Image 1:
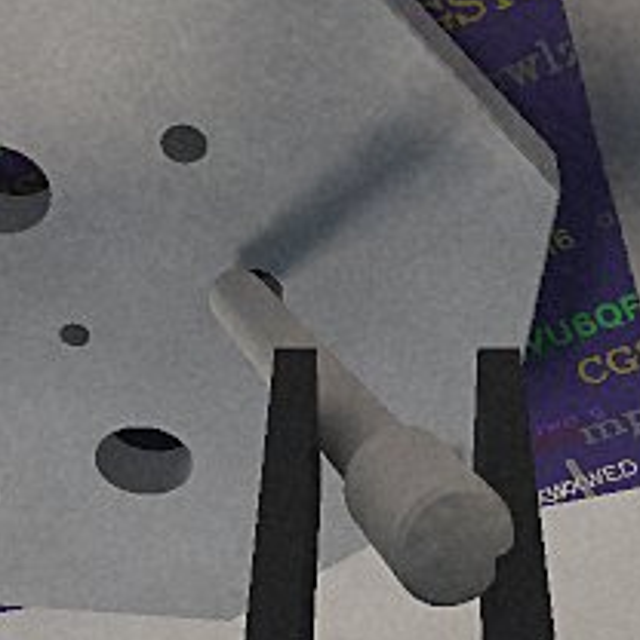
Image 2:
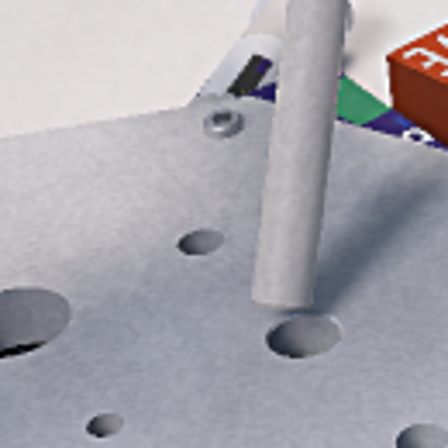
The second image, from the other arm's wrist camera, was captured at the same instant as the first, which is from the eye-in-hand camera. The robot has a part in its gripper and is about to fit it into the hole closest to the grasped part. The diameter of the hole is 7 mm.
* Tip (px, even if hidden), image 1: (235, 294)
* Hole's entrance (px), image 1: (252, 295)
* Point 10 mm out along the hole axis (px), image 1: (243, 358)
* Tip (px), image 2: (281, 307)
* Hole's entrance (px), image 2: (304, 334)
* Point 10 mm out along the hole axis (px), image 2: (293, 249)
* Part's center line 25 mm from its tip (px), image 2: (312, 53)
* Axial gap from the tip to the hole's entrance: 2.4 mm
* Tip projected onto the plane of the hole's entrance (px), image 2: (283, 326)
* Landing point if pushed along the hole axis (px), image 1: (237, 280)

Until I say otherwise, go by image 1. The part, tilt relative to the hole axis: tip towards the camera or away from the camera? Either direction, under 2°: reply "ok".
Away

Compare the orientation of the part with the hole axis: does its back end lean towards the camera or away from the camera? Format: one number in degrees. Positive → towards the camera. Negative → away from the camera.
29

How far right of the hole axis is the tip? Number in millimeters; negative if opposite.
-1.9

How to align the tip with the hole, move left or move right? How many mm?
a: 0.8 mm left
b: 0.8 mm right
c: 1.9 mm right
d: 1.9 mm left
c

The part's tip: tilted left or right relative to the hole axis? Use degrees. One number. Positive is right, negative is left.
-15

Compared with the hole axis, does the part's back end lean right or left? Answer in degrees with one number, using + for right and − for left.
15

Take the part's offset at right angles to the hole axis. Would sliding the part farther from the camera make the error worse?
No
